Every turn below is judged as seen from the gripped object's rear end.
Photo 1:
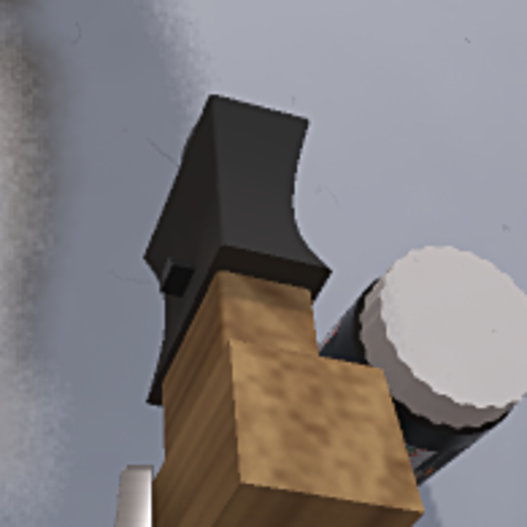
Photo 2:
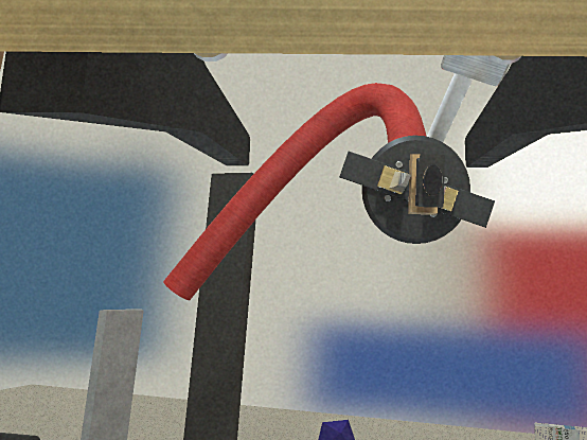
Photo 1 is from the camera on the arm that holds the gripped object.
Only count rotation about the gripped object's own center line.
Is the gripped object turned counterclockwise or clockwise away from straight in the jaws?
Clockwise
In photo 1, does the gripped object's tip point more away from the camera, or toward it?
Away
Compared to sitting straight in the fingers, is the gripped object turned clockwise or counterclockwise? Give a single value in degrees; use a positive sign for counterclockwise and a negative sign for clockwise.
-17
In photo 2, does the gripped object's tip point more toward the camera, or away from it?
Toward
